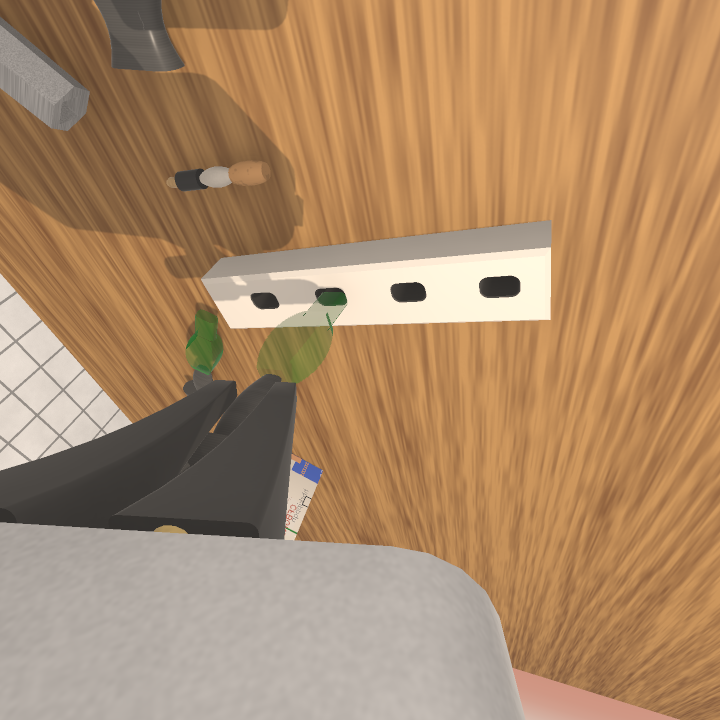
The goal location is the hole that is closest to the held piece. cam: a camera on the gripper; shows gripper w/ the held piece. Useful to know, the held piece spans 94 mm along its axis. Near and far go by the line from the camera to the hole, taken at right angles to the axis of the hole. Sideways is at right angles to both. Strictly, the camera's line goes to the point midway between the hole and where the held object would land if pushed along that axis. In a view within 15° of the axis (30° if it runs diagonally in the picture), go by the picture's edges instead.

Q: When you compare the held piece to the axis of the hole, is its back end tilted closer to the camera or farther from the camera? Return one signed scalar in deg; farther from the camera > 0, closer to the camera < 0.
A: -1
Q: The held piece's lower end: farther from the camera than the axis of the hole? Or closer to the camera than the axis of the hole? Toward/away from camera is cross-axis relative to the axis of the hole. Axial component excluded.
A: Closer
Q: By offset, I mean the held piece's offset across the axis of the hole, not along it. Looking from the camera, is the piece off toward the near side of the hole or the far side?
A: Near side
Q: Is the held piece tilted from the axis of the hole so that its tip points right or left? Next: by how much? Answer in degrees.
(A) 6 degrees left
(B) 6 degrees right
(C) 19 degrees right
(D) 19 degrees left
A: B
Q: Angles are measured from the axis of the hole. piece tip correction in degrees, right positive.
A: -6
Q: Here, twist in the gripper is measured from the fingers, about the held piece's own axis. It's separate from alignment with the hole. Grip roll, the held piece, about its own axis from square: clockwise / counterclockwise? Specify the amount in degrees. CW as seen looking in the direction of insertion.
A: Counterclockwise, 13 degrees
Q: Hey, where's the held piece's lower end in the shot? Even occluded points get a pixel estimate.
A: (334, 298)
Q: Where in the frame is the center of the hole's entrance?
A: (330, 297)
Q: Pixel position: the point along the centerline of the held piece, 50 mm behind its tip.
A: (266, 386)
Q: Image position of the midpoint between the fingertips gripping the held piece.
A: (256, 389)
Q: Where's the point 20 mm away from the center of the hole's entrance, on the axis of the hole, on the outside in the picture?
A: (311, 329)
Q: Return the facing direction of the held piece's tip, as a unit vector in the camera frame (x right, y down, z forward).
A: [0.38, -0.63, 0.67]
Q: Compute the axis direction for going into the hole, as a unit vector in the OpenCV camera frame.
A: [0.30, -0.69, 0.66]
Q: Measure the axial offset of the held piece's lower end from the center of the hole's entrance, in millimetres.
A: 2.8 mm
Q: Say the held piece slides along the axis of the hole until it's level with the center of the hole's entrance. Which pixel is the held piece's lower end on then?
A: (337, 294)
